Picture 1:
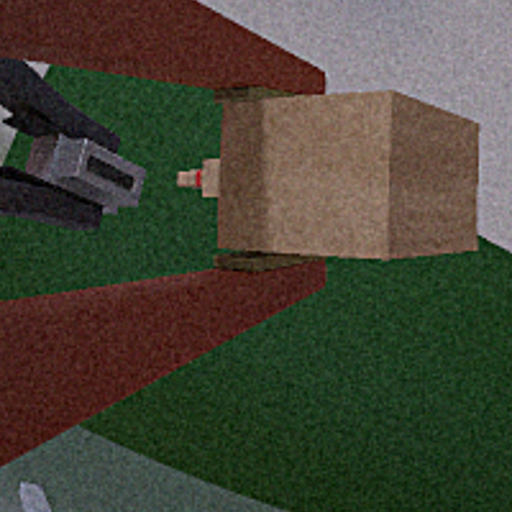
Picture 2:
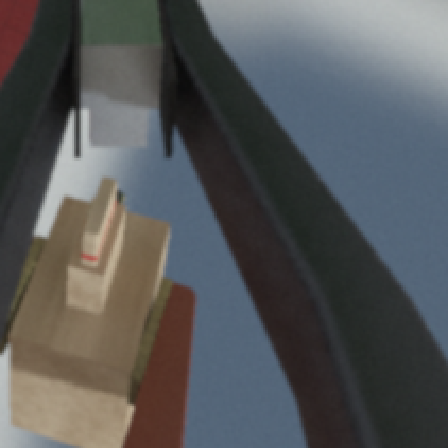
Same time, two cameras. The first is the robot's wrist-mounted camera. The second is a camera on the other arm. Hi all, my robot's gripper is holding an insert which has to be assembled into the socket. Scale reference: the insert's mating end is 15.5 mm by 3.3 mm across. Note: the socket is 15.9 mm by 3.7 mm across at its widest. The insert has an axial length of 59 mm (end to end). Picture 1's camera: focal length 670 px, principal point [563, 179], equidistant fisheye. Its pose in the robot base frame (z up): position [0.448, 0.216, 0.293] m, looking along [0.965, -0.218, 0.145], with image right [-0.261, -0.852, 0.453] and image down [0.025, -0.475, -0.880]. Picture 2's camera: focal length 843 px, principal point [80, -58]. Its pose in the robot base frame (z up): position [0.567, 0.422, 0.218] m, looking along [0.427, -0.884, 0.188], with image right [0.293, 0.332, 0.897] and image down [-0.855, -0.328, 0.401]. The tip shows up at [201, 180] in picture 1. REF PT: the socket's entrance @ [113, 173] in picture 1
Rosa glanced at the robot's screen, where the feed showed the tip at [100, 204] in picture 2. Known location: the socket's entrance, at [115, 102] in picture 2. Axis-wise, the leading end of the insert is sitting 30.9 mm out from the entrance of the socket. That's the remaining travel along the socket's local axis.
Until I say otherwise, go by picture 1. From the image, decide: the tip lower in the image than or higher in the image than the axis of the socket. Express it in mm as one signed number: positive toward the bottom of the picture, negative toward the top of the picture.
3.0
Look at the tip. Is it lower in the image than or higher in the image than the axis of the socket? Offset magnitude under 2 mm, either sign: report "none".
Lower
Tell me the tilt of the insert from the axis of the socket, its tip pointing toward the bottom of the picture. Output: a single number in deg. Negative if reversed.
-2
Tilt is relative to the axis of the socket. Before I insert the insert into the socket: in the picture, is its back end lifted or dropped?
Dropped
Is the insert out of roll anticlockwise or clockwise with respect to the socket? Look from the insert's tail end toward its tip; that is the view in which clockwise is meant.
Anticlockwise
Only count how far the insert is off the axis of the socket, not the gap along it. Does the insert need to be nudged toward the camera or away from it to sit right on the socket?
Toward it
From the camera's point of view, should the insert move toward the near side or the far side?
Toward the near side.
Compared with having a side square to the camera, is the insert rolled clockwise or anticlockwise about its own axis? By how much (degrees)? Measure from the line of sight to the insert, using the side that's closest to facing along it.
3 deg clockwise
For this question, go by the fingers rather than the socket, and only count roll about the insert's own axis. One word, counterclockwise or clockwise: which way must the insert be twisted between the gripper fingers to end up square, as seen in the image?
counterclockwise
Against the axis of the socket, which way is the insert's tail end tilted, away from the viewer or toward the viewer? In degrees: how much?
1 deg toward
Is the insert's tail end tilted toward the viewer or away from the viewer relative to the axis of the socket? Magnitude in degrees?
1 deg toward
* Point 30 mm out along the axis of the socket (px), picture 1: [193, 167]
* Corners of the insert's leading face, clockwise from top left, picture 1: [178, 171], [223, 175], [222, 189], [177, 186]
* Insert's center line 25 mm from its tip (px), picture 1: [287, 180]
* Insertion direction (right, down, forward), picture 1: [-0.97, 0.04, 0.23]
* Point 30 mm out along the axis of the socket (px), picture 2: [112, 211]
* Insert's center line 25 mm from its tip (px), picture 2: [94, 279]
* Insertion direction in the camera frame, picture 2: [0.00, -0.83, -0.55]
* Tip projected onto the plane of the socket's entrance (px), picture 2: [102, 93]
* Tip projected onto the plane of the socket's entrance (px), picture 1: [117, 185]
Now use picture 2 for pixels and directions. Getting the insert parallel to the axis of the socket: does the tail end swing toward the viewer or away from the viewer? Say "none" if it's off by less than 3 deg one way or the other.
none
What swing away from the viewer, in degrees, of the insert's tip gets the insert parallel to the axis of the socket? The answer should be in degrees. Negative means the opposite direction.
0
